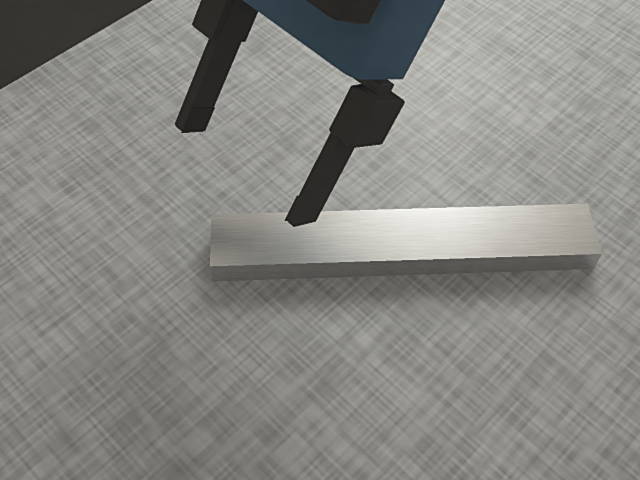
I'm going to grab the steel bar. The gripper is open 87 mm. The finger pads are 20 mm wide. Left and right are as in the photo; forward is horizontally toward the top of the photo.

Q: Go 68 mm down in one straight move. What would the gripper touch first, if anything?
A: The steel bar
